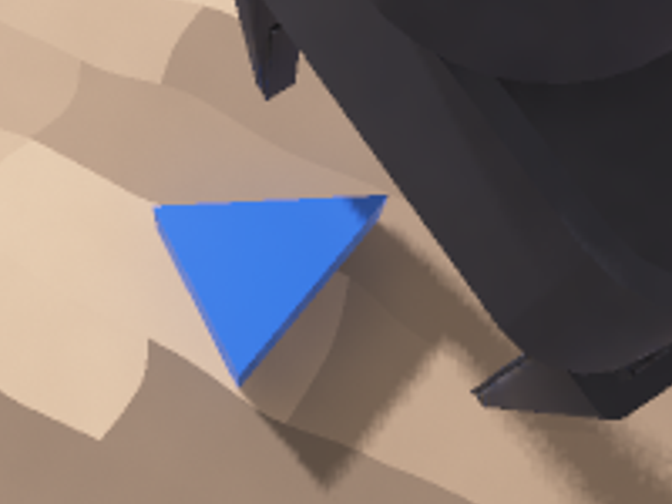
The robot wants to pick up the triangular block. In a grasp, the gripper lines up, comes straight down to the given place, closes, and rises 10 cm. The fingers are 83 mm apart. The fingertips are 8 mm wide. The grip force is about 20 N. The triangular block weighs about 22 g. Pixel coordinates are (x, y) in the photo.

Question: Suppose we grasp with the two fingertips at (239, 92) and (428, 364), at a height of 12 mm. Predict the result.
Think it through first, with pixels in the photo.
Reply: Way in: clear.
The fingers overlap it by 9 mm from their tips.
Width at the pads: 15 mm
Once gripped, the pads press on it about 25° from head-on.
Weight: about 22 g
Center of mass: (259, 268), 21 mm horizontally from the middle of where it's gripped
The pads can hold that.
Answer: It's held firmly, and lifts cleanly.
